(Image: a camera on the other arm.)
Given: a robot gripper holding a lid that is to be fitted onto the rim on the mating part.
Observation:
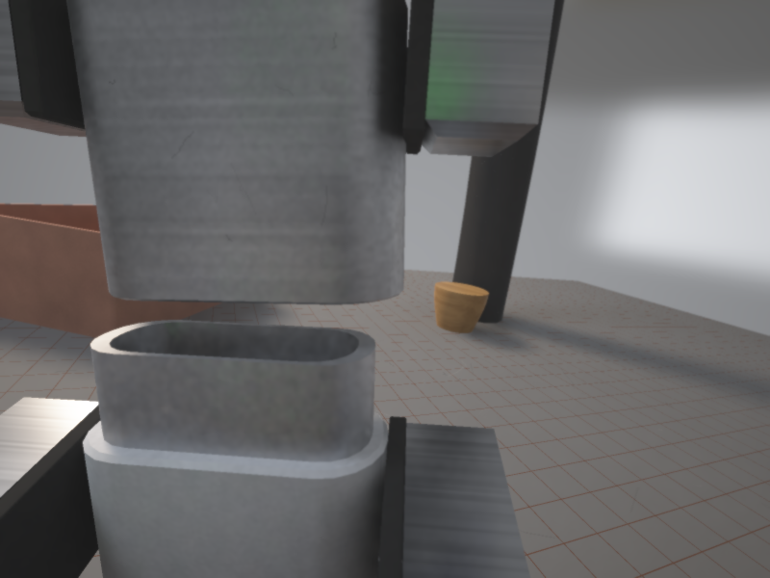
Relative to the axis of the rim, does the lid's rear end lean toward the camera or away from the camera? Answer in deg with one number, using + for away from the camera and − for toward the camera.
1
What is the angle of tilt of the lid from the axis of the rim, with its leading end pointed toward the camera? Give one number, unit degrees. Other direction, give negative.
1
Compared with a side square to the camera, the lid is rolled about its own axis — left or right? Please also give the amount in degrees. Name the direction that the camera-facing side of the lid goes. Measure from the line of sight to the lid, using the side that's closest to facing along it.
Left, 22°
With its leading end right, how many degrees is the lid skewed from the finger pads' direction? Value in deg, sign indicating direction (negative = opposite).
3
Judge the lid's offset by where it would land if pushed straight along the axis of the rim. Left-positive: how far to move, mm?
3 mm
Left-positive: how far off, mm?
-3 mm
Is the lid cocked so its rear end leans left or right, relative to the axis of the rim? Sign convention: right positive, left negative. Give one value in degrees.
-1
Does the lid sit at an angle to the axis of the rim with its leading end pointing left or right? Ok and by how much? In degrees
Right, 1°
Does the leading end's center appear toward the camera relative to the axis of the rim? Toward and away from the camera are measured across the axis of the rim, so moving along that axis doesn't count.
No
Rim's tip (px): (238, 339)
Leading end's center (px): (262, 287)
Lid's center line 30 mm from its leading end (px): (248, 56)
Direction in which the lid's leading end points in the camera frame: [0.00, 0.98, 0.20]
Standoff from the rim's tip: 5 mm
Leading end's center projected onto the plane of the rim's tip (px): (264, 322)
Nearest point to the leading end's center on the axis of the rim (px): (236, 300)
